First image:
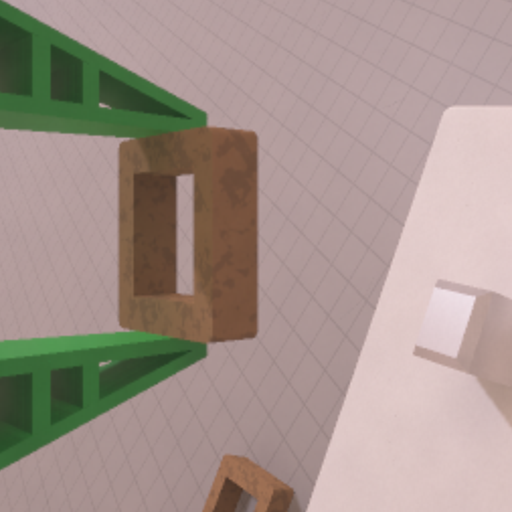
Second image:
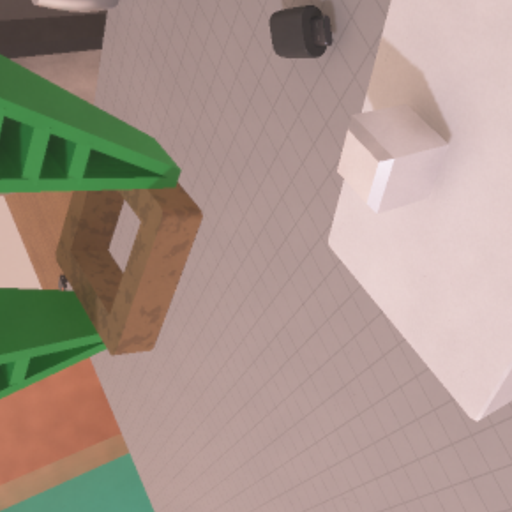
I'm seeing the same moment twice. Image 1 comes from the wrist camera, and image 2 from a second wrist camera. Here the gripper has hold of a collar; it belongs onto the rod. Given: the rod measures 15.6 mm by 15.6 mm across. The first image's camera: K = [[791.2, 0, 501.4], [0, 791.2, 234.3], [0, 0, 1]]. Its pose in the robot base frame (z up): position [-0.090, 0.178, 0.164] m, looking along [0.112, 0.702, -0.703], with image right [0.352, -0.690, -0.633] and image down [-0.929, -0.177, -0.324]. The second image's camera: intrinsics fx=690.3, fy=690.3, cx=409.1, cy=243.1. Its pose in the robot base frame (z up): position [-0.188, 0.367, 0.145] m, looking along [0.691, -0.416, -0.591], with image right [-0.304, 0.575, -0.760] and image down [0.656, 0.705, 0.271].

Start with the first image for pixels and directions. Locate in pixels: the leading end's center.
(207, 234)
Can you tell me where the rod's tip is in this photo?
(444, 321)
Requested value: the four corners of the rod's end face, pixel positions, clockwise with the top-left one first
(434, 287), (475, 297), (456, 358), (415, 344)
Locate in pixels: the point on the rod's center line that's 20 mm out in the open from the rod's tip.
(364, 292)
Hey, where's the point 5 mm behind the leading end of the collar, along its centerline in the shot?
(174, 234)
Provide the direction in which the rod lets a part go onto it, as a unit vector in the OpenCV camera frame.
[0.63, 0.32, 0.70]
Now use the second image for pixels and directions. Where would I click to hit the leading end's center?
(142, 237)
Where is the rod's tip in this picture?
(357, 166)
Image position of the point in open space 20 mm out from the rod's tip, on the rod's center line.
(276, 187)
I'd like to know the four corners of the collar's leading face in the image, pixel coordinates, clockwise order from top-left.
(132, 125), (205, 213), (152, 354), (91, 256)
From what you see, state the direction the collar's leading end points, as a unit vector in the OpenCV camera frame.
[0.66, 0.00, 0.75]
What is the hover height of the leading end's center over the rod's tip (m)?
0.048 m
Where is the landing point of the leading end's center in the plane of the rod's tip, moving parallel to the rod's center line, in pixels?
(365, 177)
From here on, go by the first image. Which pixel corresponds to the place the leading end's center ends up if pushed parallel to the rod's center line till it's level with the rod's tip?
(433, 316)
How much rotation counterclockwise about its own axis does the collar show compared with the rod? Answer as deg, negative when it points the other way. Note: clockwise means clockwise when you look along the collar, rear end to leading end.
7
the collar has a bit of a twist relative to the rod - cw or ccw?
ccw
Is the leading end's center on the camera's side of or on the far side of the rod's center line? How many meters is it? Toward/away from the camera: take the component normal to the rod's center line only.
Far side, 0.003 m
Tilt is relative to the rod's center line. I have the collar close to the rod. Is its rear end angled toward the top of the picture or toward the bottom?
Bottom
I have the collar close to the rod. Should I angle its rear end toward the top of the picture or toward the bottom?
Top
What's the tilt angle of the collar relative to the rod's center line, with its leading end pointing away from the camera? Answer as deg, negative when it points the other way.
4
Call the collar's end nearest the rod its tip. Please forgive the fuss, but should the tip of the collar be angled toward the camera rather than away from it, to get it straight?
Yes
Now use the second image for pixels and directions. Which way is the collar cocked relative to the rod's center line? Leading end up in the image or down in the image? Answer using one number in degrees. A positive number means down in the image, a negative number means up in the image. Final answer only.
15
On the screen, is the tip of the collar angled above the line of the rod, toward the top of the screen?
No
